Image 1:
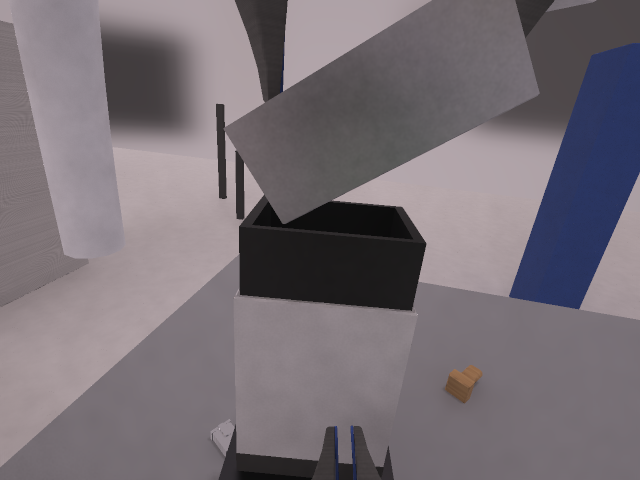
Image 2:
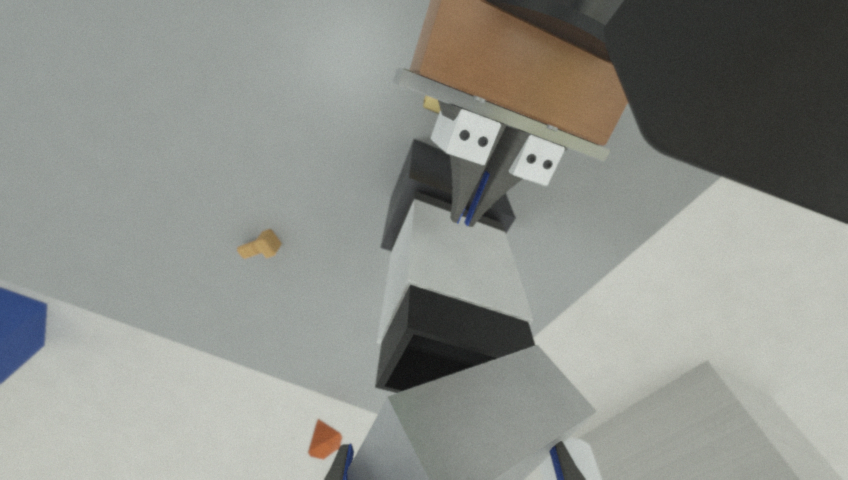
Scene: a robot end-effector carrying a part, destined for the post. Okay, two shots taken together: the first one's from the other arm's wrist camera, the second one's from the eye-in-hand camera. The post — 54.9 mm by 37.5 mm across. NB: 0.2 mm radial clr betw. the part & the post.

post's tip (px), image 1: [332, 215]
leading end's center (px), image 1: [386, 150]
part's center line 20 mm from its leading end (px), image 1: [353, 78]
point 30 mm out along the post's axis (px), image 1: [342, 122]
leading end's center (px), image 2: [446, 407]
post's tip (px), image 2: [456, 377]
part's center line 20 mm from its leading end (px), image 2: [486, 473]
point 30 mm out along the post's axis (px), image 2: [461, 458]
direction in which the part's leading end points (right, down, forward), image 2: [-0.51, -0.61, 0.61]
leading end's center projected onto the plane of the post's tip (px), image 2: [443, 343]
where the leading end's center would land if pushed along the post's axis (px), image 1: [373, 235]
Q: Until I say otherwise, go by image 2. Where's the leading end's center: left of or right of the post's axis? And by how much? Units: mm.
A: left, 3.8 mm
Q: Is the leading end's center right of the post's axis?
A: no
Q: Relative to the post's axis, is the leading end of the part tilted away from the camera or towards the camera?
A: towards
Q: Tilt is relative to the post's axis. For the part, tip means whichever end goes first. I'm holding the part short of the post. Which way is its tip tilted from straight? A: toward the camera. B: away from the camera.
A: A
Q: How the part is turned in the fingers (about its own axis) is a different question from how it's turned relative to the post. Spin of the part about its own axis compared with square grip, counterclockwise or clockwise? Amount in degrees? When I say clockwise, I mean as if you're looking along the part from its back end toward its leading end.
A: clockwise, 29.4°
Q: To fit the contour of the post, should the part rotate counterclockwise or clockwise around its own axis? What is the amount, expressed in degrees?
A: counterclockwise, 0.2°
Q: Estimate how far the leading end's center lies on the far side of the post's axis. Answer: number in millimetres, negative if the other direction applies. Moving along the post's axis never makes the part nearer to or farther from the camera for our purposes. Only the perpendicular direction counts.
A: -19.8
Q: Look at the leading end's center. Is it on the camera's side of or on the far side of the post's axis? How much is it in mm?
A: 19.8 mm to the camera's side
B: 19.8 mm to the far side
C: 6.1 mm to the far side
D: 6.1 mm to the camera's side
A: A
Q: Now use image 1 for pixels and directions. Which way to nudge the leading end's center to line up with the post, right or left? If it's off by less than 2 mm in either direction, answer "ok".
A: left
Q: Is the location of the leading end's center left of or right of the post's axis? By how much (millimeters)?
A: right, 13.5 mm
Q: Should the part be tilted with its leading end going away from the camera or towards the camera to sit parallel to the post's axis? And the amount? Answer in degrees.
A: towards, 5.3°
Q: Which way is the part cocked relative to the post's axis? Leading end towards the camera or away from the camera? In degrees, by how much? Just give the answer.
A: away, 5.3°
